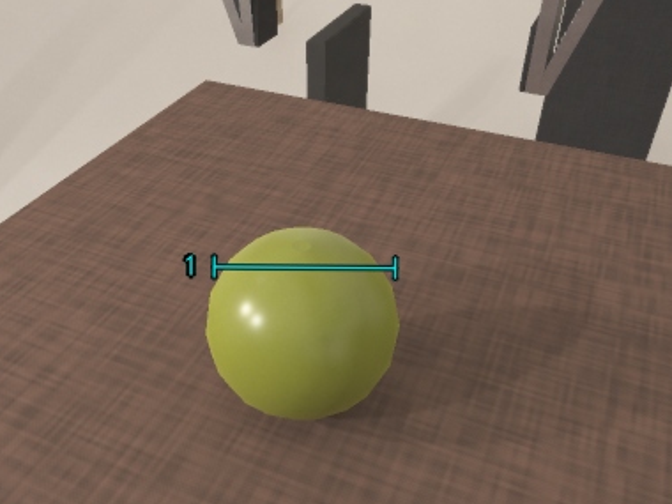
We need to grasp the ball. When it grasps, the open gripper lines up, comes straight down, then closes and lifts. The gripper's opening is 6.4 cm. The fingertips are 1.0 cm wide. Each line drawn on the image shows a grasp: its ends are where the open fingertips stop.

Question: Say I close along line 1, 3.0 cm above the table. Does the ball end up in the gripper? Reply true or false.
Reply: false
